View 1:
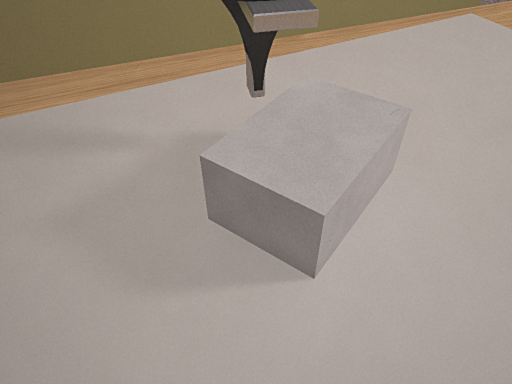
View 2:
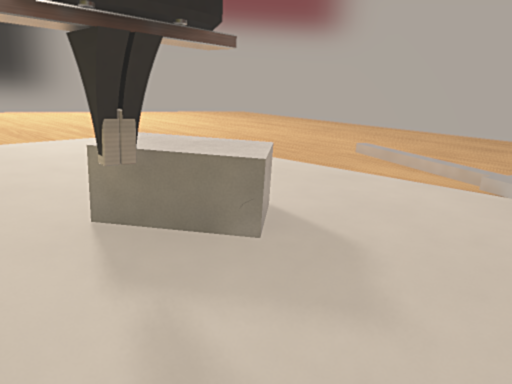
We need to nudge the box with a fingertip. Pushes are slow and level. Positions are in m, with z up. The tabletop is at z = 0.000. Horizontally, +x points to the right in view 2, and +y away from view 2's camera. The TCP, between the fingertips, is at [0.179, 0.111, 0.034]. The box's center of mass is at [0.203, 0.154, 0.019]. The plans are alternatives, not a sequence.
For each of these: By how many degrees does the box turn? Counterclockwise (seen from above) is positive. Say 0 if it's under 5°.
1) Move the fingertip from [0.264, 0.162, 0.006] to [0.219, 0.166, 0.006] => 15
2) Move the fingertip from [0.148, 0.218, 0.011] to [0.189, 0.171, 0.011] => 7
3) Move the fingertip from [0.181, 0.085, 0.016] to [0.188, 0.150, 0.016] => -24
